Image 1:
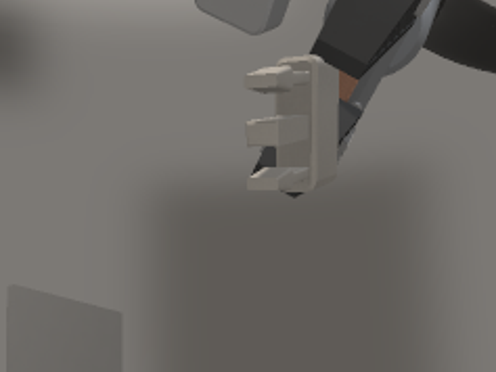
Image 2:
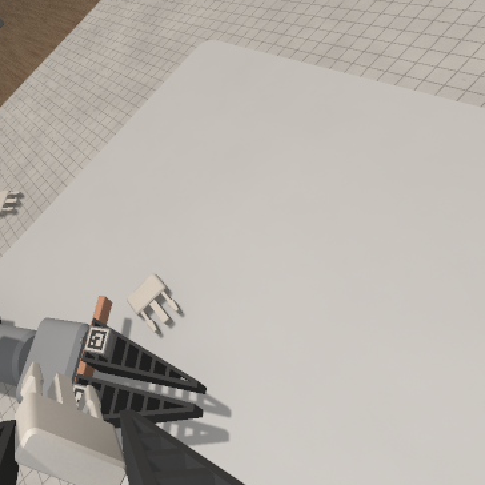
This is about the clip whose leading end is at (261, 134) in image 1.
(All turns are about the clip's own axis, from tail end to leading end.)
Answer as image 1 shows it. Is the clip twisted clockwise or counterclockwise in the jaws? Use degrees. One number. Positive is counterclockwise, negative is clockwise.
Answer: 32
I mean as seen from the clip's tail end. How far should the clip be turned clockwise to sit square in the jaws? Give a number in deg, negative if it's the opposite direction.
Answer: -32
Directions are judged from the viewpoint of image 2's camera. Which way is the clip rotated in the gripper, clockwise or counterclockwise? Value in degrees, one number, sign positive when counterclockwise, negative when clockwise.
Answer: -32
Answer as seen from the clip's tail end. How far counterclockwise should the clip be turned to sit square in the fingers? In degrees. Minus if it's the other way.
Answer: 32
